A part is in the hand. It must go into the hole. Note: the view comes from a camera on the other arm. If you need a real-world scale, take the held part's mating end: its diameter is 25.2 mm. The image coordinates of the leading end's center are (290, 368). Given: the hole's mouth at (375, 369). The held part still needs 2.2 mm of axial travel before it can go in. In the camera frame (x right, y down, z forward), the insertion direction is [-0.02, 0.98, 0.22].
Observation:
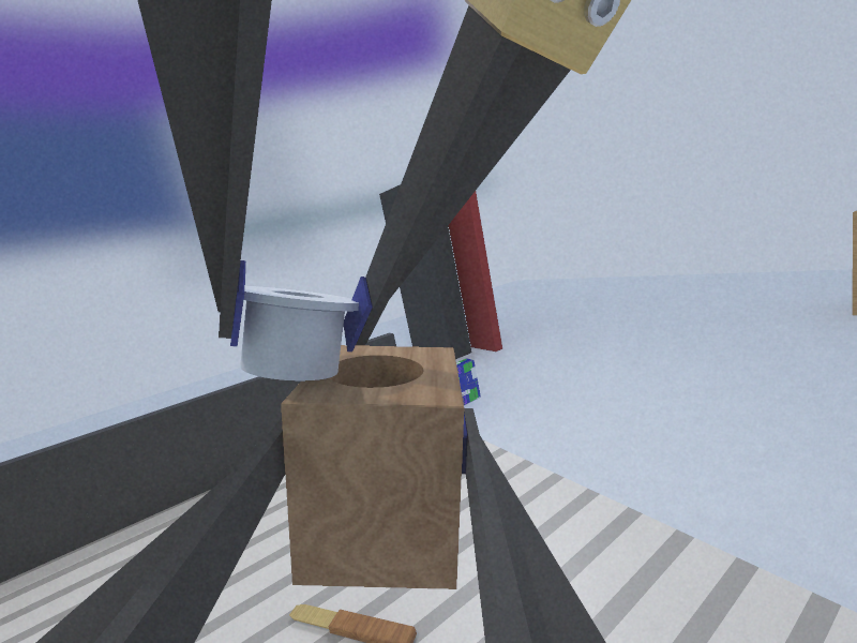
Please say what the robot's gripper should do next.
Swing the part's tail end 8 deg left and 5 deg to the near side, pivoting on its leading end. Shift the part 23.1 mm right and 1.2 mm to the far side. Then guide it straight in.
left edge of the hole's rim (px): (325, 372)
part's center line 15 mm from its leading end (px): (296, 313)
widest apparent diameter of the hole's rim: 97 px
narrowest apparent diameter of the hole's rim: 32 px
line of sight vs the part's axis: 76 deg
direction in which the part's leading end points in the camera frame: [-0.14, 0.99, 0.09]
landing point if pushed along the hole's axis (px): (291, 375)
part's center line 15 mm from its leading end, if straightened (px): (287, 314)
